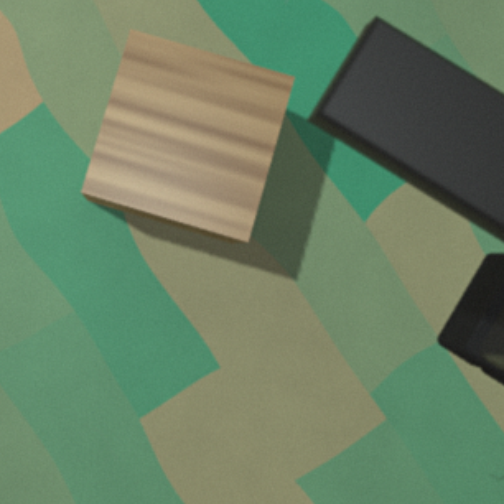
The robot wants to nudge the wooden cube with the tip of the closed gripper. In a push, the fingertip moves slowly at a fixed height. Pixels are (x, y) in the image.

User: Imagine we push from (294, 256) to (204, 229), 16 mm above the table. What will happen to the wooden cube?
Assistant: It slides, and turns clockwise by about 25° (seen from above).
